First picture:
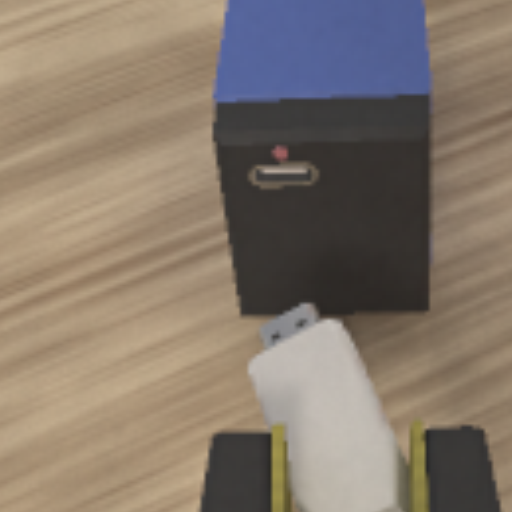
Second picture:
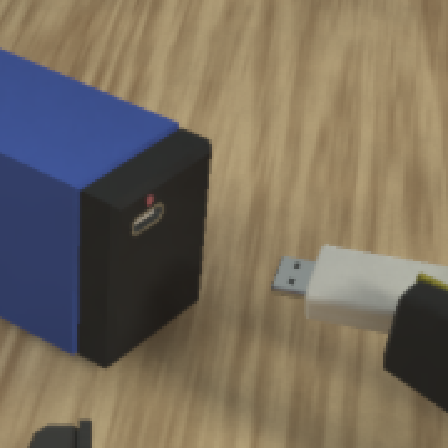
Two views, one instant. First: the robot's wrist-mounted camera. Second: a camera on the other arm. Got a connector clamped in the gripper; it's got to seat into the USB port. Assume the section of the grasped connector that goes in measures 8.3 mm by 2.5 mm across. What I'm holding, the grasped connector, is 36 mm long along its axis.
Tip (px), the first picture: (286,319)
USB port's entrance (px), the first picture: (283,174)
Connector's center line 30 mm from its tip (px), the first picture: (353,488)
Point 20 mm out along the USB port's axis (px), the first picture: (277,270)
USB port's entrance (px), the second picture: (147,219)
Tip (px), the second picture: (276,274)
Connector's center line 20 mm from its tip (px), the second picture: (385,294)
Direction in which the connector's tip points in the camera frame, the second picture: [-0.93, -0.20, 0.31]
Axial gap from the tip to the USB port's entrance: 0.0289 m
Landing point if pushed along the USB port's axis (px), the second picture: (151,216)
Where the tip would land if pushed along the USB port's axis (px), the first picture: (293,175)
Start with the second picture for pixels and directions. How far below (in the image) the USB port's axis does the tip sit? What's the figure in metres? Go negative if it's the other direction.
-0.0008
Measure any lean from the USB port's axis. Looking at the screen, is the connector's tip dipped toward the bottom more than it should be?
Yes
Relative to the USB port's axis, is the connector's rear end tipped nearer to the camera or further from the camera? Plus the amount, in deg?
Further, 11°
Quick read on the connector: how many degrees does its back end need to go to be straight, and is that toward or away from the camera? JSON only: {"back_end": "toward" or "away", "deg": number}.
{"back_end": "toward", "deg": 11}
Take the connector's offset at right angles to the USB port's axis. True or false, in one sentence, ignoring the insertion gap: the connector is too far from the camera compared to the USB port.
True, it is too far from the camera.
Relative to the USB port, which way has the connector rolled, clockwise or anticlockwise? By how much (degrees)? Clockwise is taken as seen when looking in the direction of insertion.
Anticlockwise, 19°
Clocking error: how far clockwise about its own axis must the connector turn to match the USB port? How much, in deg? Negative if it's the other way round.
19
